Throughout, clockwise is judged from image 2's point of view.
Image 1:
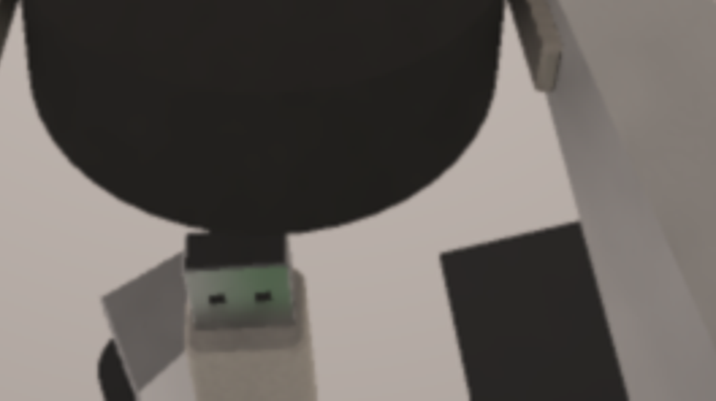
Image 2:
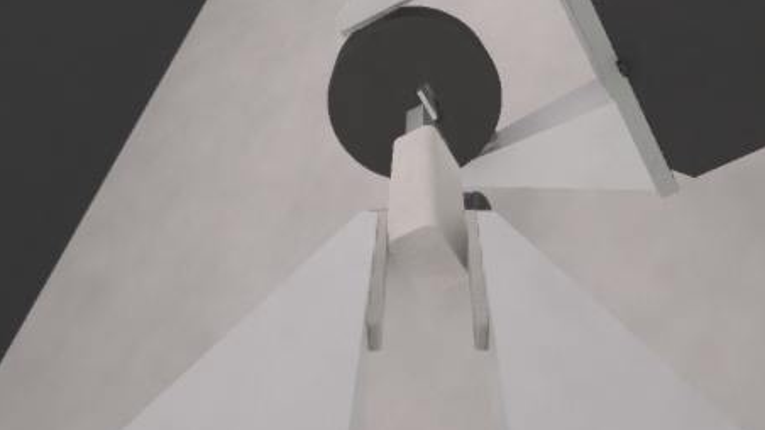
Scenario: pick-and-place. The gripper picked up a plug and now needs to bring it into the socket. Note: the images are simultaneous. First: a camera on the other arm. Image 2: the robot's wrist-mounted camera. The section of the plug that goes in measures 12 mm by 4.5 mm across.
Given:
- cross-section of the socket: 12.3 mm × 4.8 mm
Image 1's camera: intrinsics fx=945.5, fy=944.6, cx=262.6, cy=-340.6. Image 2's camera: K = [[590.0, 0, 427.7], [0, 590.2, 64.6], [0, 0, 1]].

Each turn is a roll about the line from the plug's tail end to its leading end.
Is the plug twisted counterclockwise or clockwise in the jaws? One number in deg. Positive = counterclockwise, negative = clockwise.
28

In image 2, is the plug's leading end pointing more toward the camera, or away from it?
Away

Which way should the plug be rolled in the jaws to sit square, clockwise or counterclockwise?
Clockwise
